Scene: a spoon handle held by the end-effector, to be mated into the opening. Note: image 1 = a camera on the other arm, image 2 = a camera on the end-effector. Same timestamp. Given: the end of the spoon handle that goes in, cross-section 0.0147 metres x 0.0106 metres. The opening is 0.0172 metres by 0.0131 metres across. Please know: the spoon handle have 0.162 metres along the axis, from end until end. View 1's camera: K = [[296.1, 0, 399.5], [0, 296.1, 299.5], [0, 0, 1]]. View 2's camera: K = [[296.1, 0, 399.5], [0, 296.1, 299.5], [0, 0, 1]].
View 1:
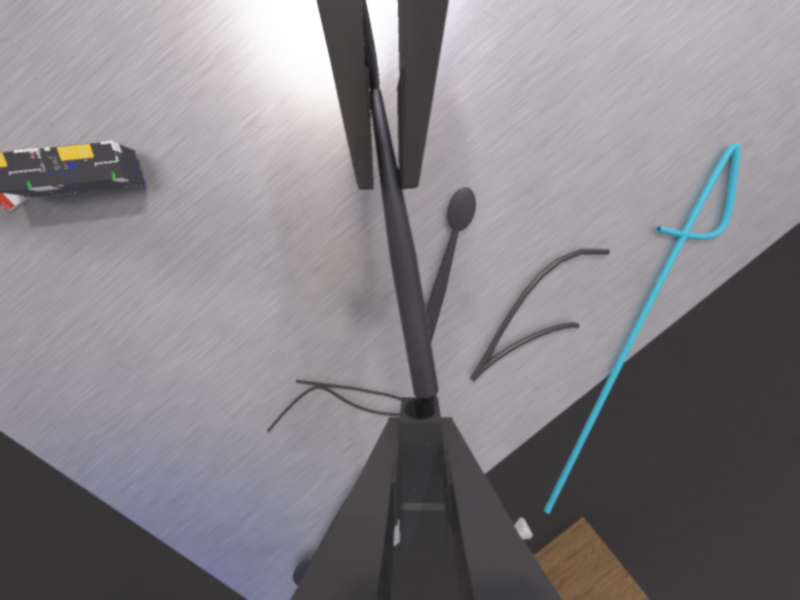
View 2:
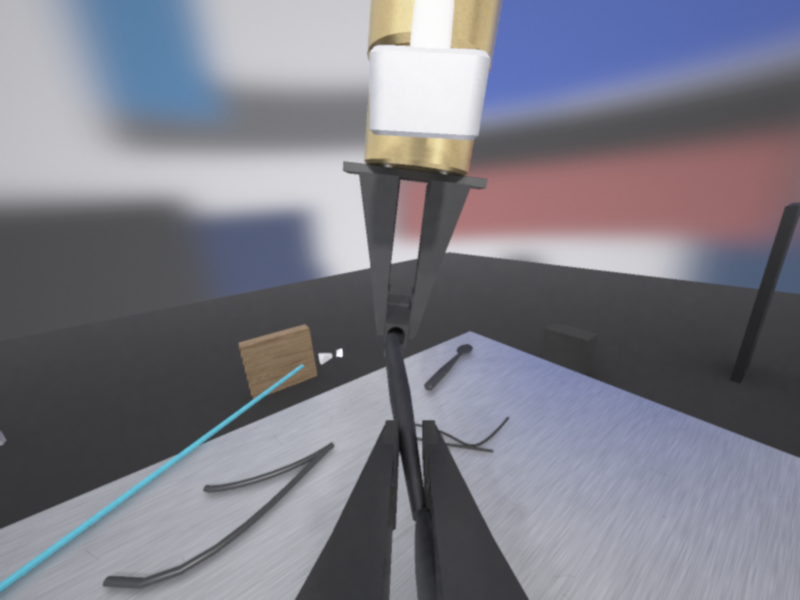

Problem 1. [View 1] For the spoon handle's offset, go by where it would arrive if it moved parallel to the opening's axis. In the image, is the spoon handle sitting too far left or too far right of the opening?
Right
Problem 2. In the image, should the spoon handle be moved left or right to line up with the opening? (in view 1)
Left
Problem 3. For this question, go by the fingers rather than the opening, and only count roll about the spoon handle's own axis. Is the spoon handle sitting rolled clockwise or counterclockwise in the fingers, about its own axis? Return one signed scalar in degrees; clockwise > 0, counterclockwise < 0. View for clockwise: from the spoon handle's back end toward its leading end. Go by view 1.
10
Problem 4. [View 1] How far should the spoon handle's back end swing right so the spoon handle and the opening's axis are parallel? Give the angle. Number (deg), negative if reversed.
8
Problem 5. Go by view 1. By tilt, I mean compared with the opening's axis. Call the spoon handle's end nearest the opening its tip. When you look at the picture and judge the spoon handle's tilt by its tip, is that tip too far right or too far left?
The tip is too far right.
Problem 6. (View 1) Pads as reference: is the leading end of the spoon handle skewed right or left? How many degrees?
Right, 8°
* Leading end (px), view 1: (427,398)
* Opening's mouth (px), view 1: (419,408)
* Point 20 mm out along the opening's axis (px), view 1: (418,364)
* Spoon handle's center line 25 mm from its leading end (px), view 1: (417,342)
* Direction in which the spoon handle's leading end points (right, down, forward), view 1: [0.17, 0.98, 0.14]
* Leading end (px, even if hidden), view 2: (390,339)
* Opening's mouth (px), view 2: (395,337)
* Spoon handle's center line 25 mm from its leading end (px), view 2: (394,359)
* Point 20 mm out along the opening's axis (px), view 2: (394,351)
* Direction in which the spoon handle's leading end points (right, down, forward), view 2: [-0.11, -0.37, 0.92]
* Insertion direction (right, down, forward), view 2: [0.03, -0.36, 0.93]
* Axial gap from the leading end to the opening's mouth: 5 mm
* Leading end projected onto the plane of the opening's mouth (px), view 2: (391,336)
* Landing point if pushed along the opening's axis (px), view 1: (427,408)
